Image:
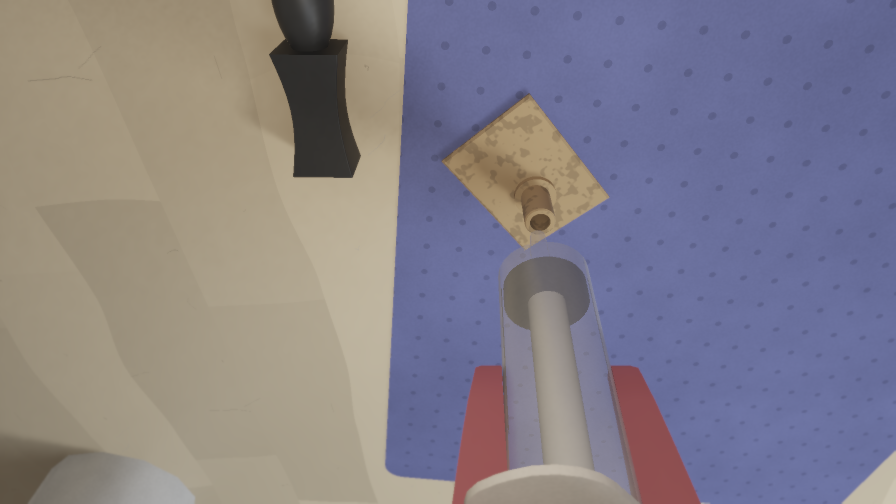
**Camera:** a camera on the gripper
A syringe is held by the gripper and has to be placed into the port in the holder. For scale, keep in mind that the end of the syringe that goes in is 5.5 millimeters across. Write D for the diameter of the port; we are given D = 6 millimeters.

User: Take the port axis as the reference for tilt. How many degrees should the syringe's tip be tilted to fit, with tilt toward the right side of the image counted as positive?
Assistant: -2°

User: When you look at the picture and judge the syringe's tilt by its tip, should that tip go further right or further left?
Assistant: The tip should go further left.

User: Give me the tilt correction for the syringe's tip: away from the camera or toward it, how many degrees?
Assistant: Away from the camera, 5°

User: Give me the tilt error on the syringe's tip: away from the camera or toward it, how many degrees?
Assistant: Toward the camera, 5°
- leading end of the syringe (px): (537, 236)
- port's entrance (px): (540, 222)
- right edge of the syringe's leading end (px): (545, 234)
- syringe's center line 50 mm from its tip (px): (557, 384)
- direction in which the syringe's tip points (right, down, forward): [0.04, -0.66, 0.75]
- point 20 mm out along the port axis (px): (548, 263)
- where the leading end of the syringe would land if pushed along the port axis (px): (535, 225)
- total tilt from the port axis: 5°
